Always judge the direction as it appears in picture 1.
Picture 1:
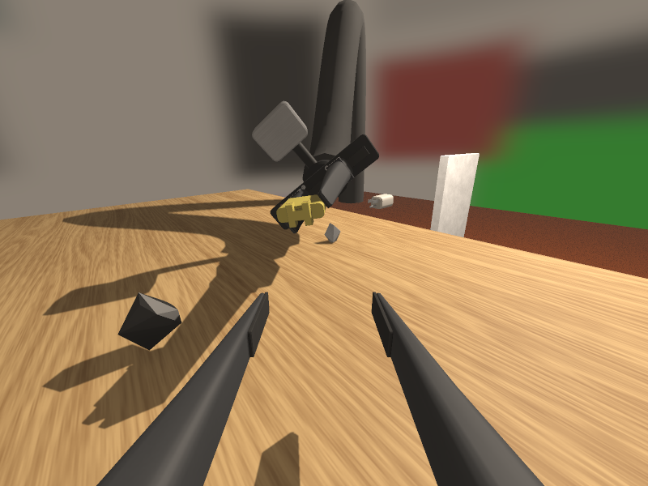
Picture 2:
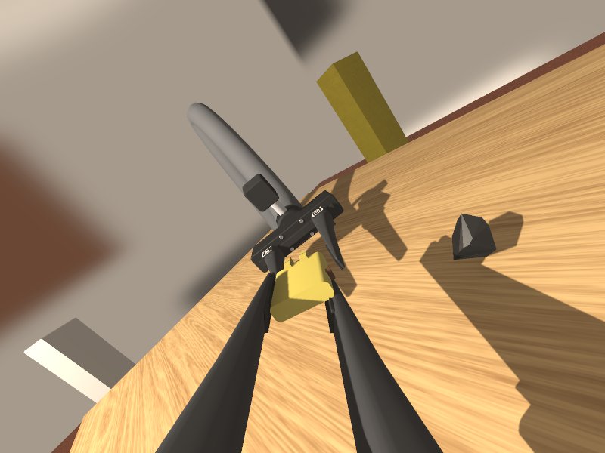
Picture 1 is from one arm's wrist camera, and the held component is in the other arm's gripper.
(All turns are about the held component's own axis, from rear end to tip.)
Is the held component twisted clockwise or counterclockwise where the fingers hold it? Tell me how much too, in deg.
Clockwise, 30°
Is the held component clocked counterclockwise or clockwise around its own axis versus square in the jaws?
Clockwise
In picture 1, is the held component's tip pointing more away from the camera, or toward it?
Toward
